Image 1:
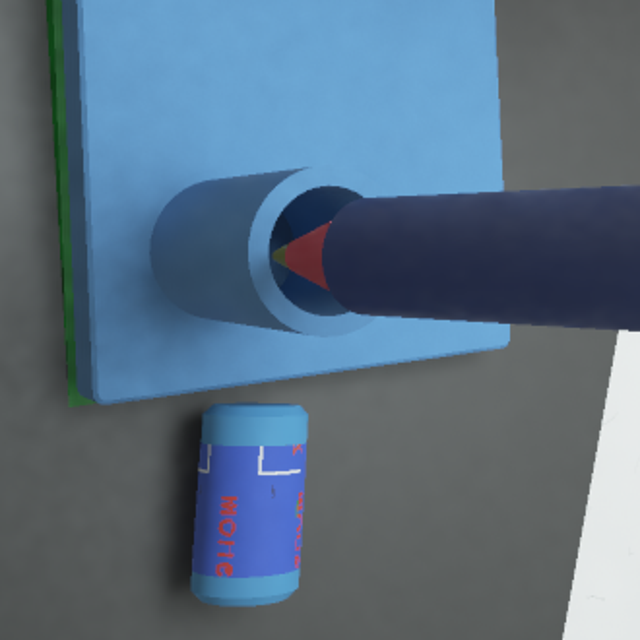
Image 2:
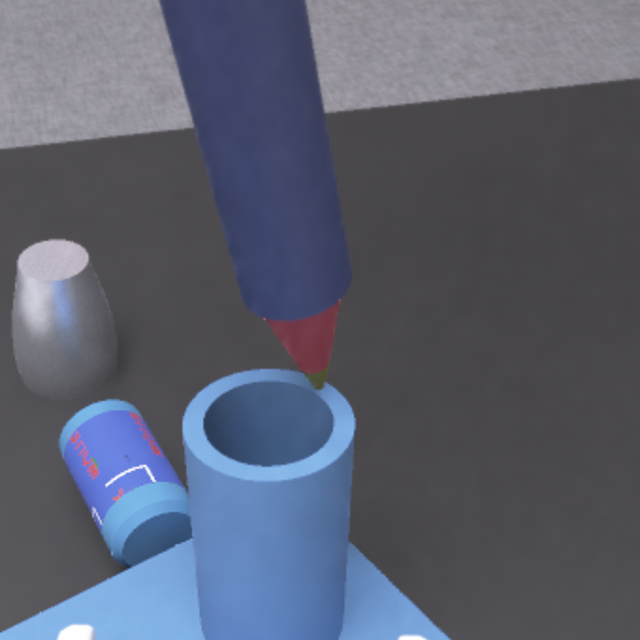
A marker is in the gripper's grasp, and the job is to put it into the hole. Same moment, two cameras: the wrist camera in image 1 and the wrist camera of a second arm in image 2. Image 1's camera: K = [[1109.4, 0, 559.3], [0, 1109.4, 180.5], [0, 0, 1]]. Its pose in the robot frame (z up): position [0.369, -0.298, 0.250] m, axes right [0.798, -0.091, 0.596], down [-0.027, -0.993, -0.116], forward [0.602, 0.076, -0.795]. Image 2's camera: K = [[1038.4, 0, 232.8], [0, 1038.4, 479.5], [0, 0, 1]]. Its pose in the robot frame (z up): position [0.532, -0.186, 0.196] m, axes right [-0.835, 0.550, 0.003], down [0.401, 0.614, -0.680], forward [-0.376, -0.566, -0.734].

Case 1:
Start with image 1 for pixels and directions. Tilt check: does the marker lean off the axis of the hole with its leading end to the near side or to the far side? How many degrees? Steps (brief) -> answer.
If it were straight, the marker would be seen about 23° from end-on
It's seen about 35° from end-on
Its tail end leans 35 - 23 = 12° to the far side, so its leading end points to the near side
Answer: 12° to the near side
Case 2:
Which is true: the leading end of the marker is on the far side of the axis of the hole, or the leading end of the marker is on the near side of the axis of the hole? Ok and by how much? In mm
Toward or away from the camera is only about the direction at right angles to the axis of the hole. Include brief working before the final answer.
Image 1: leading end at (276, 255), hole at (331, 250)
Image 2: leading end at (319, 386), hole at (268, 421)
Let g be the gap along the axis, d the offset away from image 1's camera, and s the offset downward in image 1
s ≈ 1.0 mm
In image 1 it looks -8.9 mm out along the axis: 0.43 g + 0.9 d - 0.01 s = -8.9
In image 2 it looks 6.1 mm out along the axis: 0.76 g - 0.32 d + 0.57 s = 6.1
Solving: g = 2.6 mm, d = -11.1 mm
Answer: 11.1 mm to the near side
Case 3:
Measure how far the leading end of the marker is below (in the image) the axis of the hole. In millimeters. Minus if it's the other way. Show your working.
Leading end at (276, 255), hole at (331, 250)
Gap along the axis ≈ 2.6 mm
Pushed straight in, it lands at (270, 255)
Its miss has a component of 6.0 px toward the bottom of the picture
Scale that way ≈ 5.81 px/mm
Offset = 6.0 / 5.81 = 1.0 mm
Answer: 1.0
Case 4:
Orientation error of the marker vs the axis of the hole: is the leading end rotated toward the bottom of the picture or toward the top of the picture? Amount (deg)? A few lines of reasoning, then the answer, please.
Leading end at (276, 255)
50 mm back along its center line: (490, 257)
If it were straight, that would be at (427, 259)
The difference has a component of 3.6 px toward the top of the picture
At about 7.43 px/mm, that's 3.6 / 7.43 = 0.5 mm
Its tail end leans asin(0.5 / 50) = 1° that way, so its leading end points toward the bottom of the picture
Answer: 1° down
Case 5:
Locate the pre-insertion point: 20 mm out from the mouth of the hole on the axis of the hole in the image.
(385, 251)
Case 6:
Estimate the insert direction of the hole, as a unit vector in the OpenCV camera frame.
[-0.60, 0.04, 0.80]
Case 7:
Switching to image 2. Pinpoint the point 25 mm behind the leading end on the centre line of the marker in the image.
(294, 277)
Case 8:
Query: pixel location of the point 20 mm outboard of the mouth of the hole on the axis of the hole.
(266, 327)
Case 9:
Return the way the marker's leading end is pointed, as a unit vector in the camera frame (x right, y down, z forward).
[0.22, 0.62, 0.75]
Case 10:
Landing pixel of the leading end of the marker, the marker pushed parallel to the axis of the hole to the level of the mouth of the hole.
(319, 397)
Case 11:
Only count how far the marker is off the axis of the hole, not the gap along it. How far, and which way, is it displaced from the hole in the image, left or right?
8.9 mm right
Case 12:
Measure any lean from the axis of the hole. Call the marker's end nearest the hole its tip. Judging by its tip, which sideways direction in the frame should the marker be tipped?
Left
